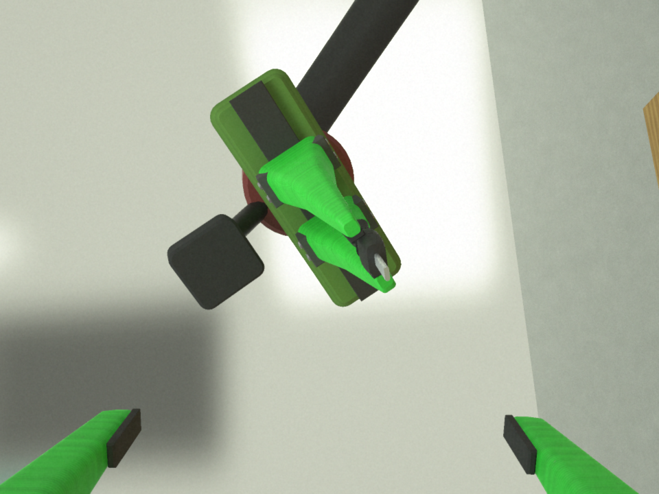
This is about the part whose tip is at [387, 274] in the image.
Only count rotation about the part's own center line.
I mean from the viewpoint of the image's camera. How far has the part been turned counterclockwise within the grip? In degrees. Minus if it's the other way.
-23
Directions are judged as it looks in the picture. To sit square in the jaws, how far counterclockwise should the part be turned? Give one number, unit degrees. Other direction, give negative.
23
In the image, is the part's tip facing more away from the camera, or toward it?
Toward
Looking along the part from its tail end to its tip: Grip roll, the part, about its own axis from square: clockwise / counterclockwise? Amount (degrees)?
23° counterclockwise
